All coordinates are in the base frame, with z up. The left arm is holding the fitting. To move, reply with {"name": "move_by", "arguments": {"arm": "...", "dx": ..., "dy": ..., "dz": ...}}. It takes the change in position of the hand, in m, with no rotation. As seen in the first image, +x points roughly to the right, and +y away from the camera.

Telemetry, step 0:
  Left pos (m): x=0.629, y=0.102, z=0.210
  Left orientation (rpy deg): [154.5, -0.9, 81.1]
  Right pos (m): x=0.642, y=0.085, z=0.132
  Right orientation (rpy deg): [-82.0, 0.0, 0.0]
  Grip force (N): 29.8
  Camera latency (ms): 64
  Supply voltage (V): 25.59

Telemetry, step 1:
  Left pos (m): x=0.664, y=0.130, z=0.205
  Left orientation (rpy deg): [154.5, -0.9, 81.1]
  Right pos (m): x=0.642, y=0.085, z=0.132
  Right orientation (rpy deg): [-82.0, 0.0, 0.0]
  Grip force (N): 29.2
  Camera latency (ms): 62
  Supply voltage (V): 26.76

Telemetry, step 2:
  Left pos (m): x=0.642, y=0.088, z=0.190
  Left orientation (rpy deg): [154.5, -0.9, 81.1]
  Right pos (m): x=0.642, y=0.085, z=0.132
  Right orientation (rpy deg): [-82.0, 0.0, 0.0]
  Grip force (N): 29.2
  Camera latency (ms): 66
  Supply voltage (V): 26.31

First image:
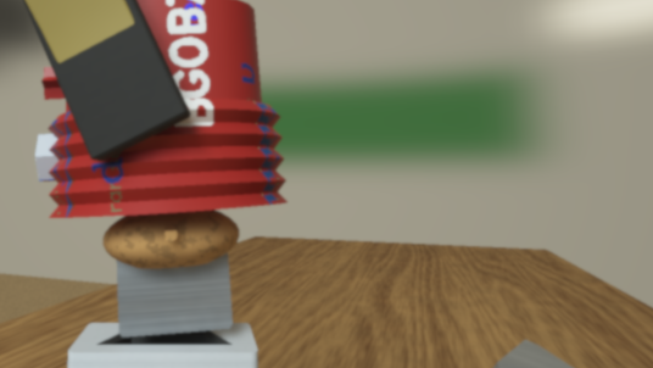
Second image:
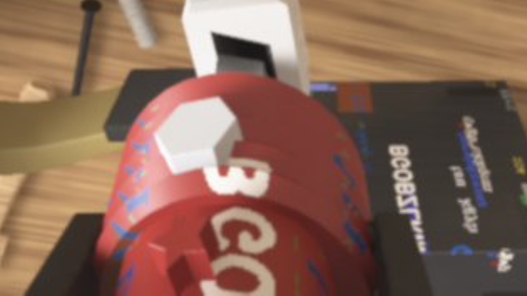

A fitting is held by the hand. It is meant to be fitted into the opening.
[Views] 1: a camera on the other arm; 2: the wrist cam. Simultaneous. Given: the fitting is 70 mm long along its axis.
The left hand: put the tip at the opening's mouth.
{"name": "move_by", "arguments": {"arm": "left", "dx": -0.002, "dy": 0.000, "dz": -0.002}}
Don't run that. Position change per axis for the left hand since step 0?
x=0.013, y=-0.014, z=-0.020
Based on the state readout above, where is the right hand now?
x=0.642, y=0.085, z=0.132
